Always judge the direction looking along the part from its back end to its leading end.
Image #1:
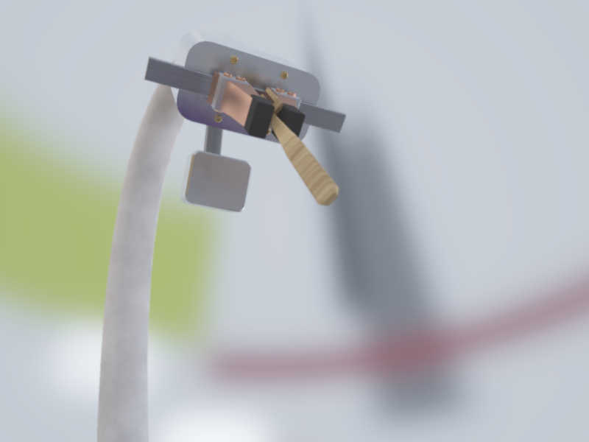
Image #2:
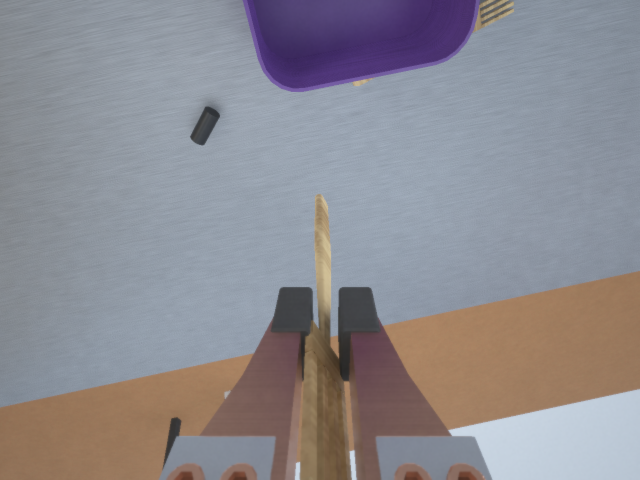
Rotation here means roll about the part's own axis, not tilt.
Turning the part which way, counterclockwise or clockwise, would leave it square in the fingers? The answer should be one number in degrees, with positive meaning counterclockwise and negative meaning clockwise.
-26.2
